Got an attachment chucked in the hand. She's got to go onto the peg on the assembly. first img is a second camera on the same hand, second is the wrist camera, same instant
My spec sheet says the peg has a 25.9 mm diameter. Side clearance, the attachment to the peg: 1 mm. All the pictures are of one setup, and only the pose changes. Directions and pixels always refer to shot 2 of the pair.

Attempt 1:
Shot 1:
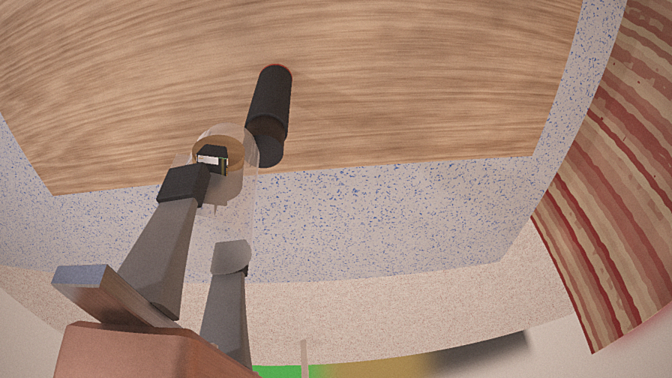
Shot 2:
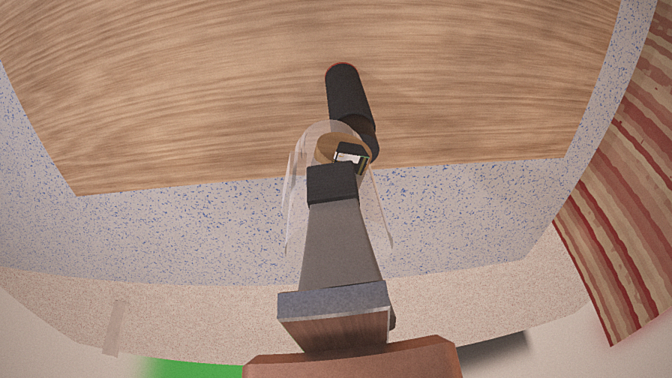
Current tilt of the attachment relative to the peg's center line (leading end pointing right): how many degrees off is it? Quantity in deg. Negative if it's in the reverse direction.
0.1

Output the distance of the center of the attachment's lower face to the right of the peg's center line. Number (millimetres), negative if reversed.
-16

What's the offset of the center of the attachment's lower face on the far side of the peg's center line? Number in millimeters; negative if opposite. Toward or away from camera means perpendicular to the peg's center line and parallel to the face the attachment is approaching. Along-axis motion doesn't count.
-13

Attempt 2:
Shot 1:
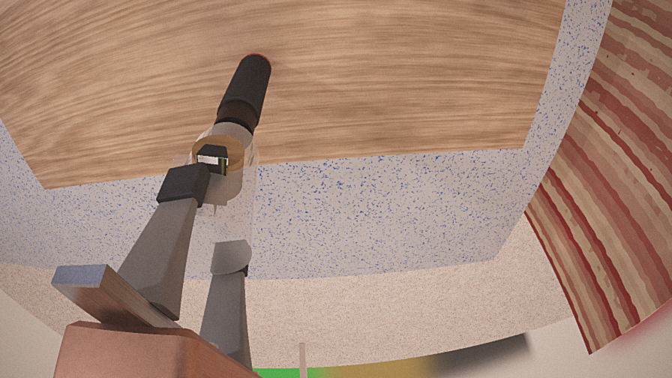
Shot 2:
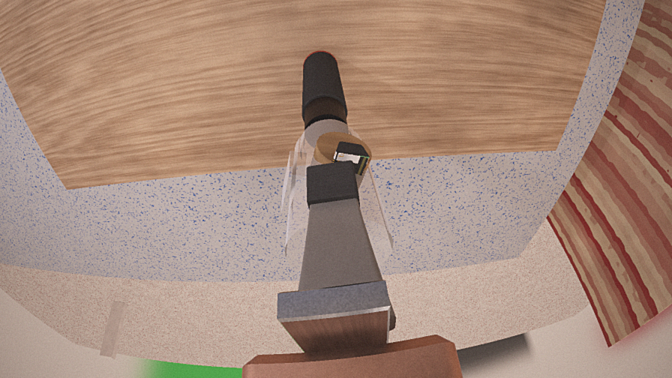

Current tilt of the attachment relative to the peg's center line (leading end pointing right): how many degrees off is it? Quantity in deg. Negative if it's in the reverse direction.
-0.2

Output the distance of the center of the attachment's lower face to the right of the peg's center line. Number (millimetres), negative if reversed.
0

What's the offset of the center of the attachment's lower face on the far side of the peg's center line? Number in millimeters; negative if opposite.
0

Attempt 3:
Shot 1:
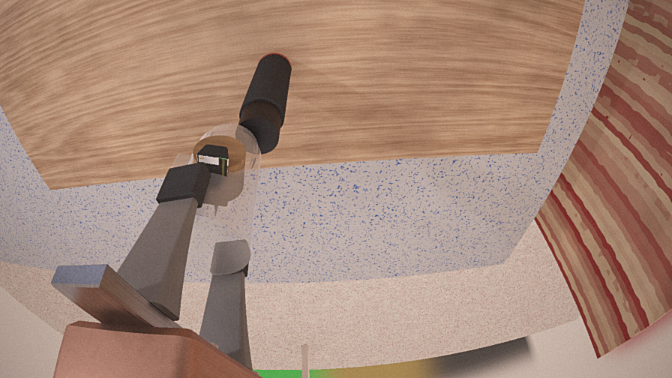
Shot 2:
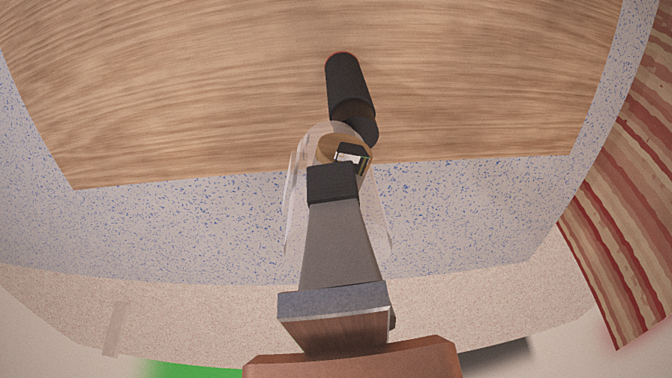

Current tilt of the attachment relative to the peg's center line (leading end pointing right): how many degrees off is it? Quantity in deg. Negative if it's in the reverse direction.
0.7

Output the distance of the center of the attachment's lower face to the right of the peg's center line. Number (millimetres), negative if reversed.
-15

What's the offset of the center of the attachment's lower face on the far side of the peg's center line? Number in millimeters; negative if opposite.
0
